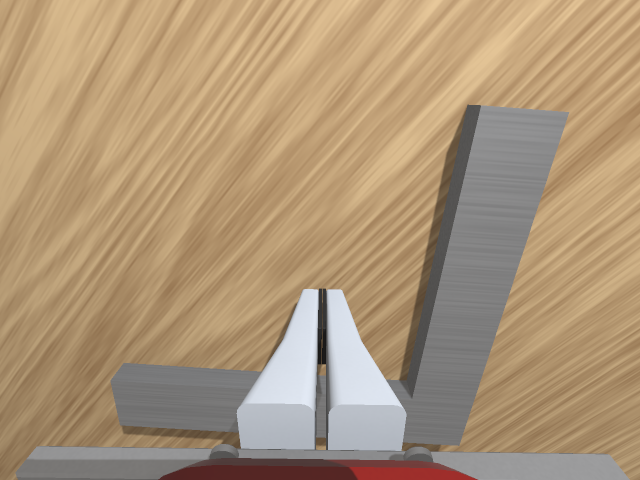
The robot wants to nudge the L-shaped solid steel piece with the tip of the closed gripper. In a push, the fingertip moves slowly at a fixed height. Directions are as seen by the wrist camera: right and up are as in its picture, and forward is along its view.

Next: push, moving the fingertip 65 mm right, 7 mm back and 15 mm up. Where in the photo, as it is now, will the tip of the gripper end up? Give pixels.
[503, 265]

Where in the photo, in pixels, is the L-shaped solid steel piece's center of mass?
[361, 354]

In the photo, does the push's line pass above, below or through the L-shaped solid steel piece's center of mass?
Above it

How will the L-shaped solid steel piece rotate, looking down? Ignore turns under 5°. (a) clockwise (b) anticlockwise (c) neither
a
